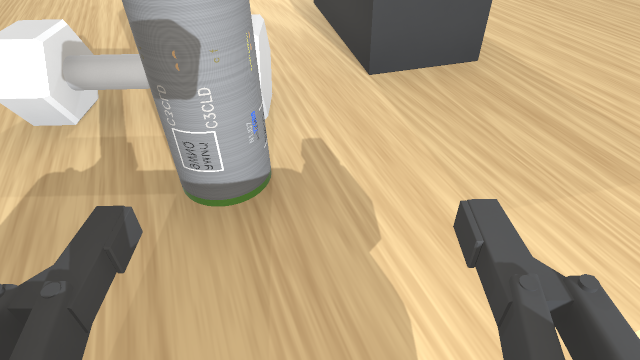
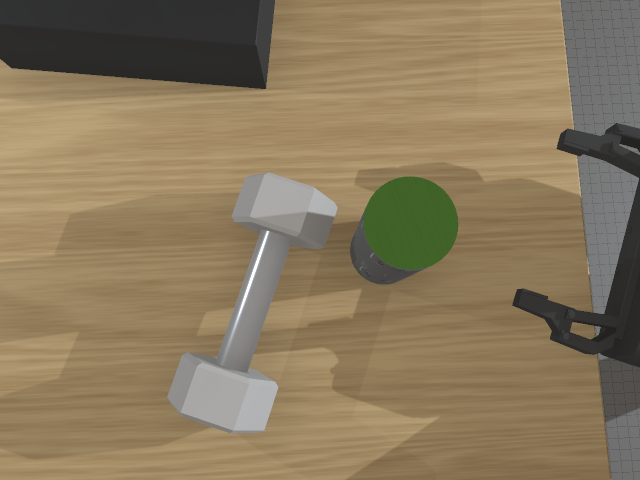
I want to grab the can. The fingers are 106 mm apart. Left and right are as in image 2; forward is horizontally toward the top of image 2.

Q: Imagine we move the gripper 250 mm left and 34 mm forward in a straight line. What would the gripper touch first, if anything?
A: The can
